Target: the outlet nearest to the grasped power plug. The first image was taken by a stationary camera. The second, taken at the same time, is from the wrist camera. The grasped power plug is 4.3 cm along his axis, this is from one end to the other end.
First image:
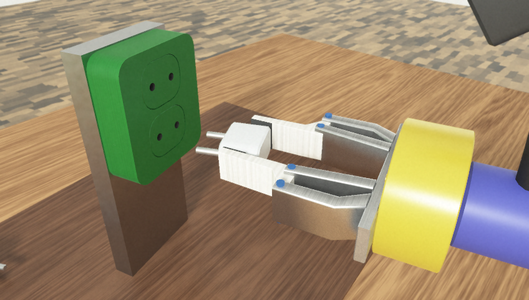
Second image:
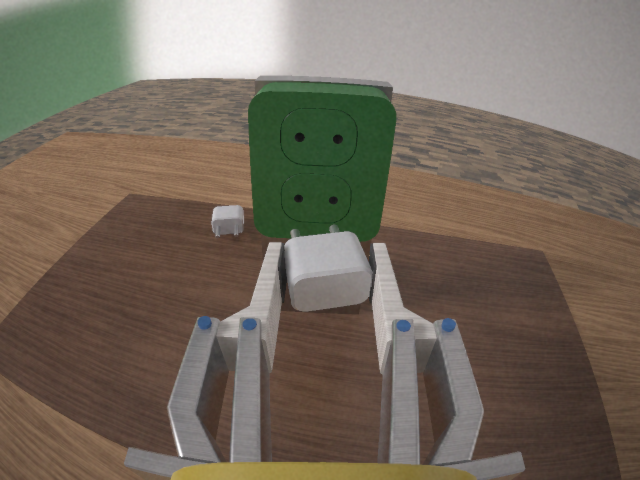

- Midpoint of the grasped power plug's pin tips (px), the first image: (201, 141)
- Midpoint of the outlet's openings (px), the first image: (168, 130)
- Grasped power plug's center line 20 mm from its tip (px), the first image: (230, 145)
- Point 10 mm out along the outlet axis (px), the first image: (180, 133)
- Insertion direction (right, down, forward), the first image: [-0.90, -0.23, 0.37]
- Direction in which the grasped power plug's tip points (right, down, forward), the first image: [-0.97, -0.13, 0.21]
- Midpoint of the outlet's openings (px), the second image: (315, 199)
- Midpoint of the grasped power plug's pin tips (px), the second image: (314, 229)
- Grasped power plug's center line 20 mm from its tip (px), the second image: (322, 255)
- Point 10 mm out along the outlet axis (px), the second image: (315, 208)
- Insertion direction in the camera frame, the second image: [0.02, -0.59, 0.81]
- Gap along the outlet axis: 26.6 mm
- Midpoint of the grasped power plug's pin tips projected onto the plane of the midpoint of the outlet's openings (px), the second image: (316, 202)
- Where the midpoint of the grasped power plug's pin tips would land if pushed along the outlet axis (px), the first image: (168, 132)
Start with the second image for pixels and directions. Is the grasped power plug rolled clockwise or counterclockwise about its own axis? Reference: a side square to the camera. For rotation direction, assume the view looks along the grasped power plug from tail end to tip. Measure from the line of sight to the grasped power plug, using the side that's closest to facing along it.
Clockwise
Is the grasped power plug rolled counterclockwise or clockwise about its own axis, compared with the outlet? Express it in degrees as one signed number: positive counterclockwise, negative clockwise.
3
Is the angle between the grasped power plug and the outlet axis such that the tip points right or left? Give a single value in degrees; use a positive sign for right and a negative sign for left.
-12
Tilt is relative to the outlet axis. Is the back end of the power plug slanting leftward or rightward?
It slants rightward.
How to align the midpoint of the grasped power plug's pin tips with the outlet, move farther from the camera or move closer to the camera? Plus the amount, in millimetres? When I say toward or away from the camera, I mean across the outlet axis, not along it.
1.8 mm closer
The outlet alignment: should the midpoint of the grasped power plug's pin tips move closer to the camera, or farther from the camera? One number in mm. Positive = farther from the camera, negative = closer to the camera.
-1.8
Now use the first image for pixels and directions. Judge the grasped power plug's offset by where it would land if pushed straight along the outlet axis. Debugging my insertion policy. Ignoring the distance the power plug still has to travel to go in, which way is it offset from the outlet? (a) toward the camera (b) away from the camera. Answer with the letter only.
b
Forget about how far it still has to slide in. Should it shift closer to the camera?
Yes
